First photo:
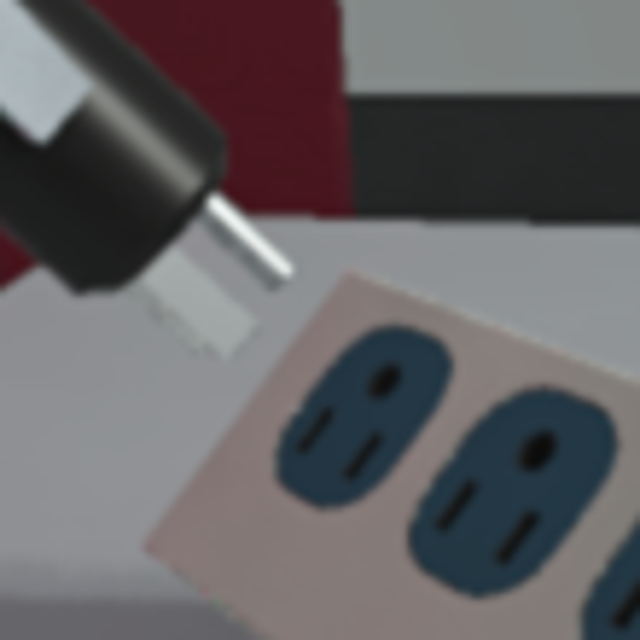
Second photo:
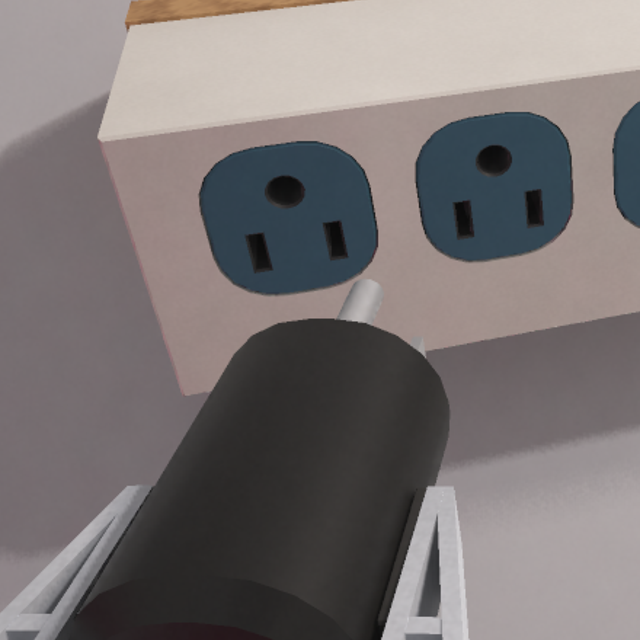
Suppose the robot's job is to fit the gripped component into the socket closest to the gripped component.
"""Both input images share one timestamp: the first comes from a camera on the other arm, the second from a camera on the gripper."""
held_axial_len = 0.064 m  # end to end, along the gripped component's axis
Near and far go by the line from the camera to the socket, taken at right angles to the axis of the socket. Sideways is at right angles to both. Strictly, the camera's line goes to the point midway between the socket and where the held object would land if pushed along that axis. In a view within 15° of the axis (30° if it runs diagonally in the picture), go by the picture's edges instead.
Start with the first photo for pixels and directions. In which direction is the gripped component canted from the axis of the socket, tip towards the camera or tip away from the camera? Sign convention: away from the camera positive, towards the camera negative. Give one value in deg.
-17.8
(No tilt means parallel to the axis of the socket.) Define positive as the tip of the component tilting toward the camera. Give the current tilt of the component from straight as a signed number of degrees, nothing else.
17.8
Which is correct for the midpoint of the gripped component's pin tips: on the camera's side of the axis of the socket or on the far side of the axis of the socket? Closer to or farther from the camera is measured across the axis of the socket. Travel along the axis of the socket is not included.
camera's side
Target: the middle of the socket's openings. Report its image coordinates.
[359, 414]
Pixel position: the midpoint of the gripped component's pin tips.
[254, 312]
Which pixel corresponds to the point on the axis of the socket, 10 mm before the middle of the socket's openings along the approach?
[315, 375]
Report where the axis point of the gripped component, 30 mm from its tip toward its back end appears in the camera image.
[87, 157]
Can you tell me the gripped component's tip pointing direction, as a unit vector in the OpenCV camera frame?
[0.73, 0.67, 0.13]
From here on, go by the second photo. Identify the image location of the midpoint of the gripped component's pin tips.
[374, 324]
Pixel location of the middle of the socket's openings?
[291, 221]
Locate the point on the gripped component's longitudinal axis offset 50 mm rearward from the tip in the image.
[260, 590]
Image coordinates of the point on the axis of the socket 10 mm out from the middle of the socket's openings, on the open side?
[292, 254]
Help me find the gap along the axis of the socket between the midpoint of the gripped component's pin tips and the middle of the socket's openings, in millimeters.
31.1 mm
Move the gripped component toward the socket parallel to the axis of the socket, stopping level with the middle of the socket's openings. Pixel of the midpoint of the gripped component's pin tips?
[360, 215]
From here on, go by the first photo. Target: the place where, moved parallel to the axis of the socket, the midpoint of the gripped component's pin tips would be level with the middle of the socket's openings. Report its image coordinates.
[401, 441]
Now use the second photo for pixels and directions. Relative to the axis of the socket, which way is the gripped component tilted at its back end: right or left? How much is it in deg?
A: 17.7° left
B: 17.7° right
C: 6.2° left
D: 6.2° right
A
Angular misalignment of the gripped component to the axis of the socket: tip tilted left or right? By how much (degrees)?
right, 17.7°
